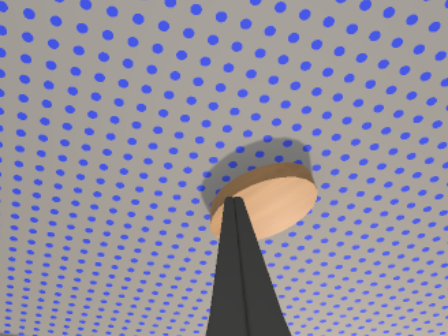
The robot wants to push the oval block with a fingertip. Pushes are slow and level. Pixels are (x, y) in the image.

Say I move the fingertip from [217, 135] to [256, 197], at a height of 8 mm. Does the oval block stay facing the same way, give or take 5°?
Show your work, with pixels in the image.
In the image, it goes mostly down.
The center of mass is at [260, 204].
The push's line passes through the center of mass.
Pushing down, through the center of mass, slides it with almost no turn.
Answer: Yes
